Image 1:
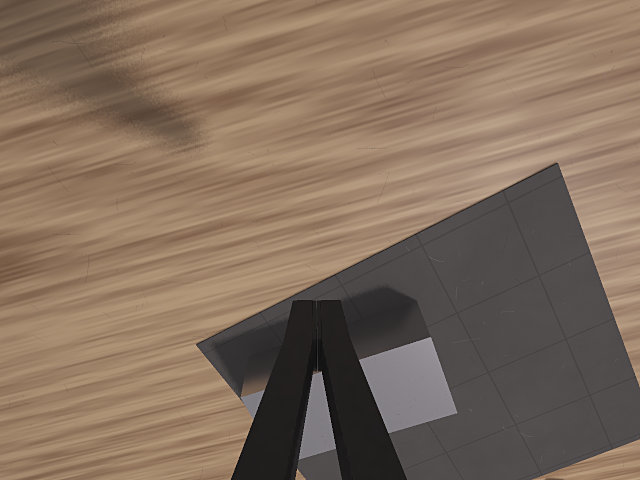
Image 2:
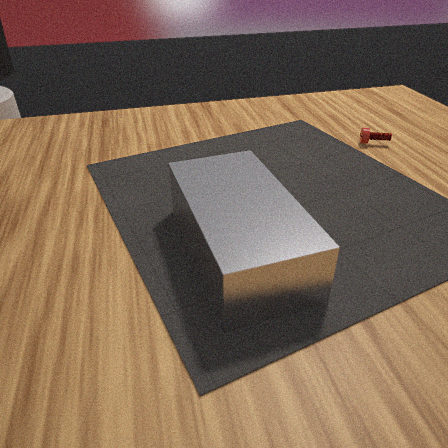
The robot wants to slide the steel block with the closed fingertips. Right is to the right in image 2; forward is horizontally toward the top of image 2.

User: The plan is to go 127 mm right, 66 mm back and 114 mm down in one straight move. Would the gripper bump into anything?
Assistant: Yes.
